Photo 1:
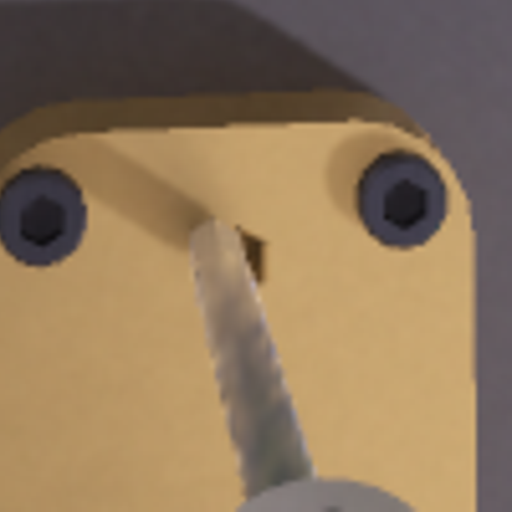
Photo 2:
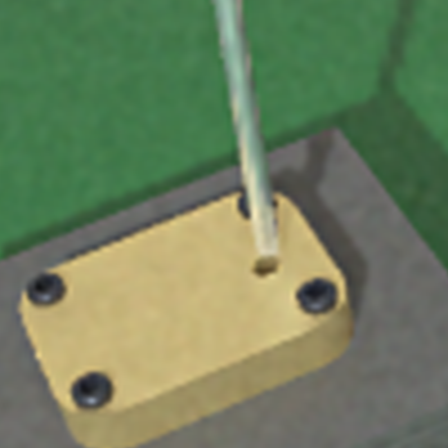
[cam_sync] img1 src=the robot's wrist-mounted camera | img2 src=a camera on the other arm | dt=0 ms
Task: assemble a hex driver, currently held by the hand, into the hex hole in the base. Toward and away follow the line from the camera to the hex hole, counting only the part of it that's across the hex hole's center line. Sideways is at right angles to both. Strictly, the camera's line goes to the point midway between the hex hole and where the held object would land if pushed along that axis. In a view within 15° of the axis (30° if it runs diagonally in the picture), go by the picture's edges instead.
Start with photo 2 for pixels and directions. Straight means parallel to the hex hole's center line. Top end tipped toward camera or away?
away
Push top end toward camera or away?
toward
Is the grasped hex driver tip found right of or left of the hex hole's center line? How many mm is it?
Right, 1 mm
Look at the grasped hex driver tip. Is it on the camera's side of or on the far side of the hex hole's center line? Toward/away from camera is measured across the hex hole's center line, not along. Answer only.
Far side
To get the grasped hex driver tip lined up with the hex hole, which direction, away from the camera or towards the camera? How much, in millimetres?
Towards, 2 mm
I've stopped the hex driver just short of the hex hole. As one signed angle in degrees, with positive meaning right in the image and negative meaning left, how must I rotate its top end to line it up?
-3.1°
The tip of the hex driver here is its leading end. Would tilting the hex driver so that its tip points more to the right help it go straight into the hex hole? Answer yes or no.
yes
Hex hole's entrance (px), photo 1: (234, 263)
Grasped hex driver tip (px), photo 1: (213, 246)
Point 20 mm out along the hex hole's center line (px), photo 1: (277, 361)
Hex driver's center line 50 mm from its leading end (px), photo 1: (276, 471)
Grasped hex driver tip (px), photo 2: (269, 250)
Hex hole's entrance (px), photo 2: (265, 265)
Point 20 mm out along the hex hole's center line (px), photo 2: (242, 171)
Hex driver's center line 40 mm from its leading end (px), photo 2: (233, 39)
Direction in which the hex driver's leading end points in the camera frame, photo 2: [0.07, 0.76, 0.65]
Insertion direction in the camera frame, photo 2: [0.10, 0.69, 0.71]
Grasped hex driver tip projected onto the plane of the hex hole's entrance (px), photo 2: (270, 255)
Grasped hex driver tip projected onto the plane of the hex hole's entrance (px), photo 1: (211, 241)
